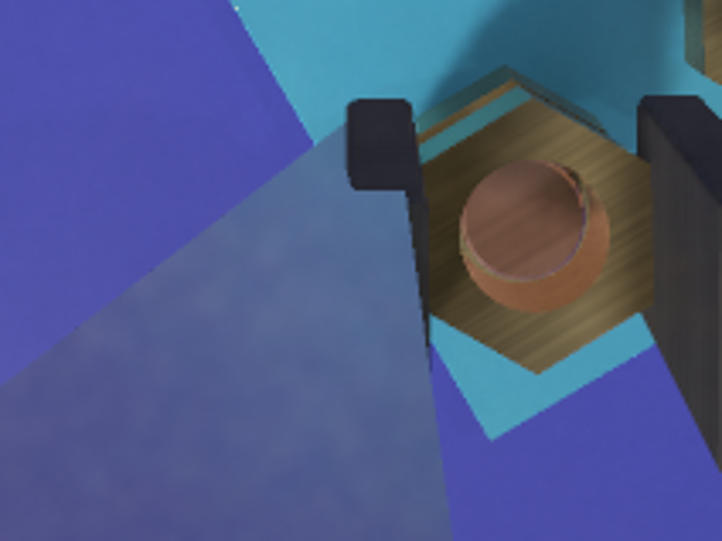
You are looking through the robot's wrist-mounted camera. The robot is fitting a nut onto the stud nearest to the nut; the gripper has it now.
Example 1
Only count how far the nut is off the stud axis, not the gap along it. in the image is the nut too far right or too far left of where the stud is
too far left
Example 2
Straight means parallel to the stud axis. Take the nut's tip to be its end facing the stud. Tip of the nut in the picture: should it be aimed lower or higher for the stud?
higher
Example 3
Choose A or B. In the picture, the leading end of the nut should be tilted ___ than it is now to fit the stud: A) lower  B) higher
B
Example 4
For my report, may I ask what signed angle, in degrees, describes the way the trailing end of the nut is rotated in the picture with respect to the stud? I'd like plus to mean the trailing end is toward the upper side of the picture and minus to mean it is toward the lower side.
+4°
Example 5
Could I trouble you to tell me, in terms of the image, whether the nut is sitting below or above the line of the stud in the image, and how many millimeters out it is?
Above, 2.2 mm
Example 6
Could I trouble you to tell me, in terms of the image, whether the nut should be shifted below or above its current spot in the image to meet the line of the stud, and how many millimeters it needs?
Below, 2.2 mm
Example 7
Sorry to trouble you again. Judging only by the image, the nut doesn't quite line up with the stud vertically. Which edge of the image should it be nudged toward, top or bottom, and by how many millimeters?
Bottom, 2.2 mm
